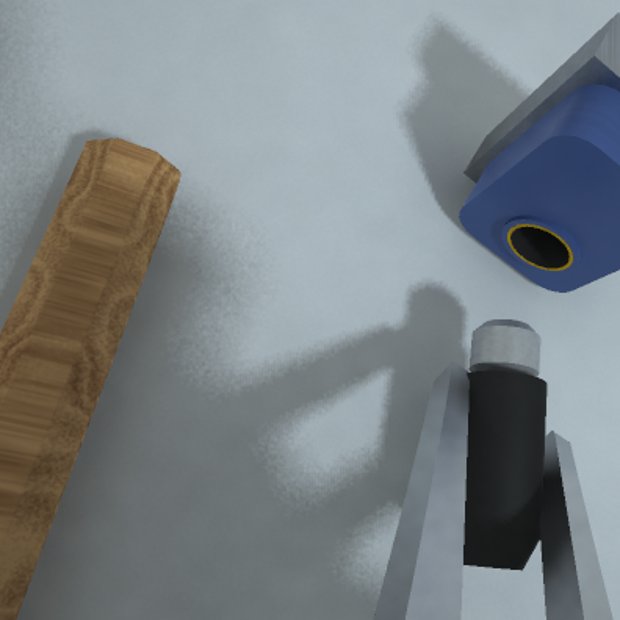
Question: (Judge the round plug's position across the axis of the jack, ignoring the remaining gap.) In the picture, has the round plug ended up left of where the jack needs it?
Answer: No

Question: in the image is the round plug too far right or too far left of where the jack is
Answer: too far right

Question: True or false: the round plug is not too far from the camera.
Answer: True

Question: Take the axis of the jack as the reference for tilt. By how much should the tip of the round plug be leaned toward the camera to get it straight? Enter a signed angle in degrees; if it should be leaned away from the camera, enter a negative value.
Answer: -7°

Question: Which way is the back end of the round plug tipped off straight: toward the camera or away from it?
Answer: The back end is tipped away from the camera.

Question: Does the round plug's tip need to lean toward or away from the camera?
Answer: It needs to lean away from the camera.

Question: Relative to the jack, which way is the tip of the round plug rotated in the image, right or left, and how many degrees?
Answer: Left, 22 degrees

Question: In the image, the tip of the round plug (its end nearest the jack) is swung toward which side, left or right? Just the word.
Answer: left

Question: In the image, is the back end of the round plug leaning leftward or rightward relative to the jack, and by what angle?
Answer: Rightward, 22°
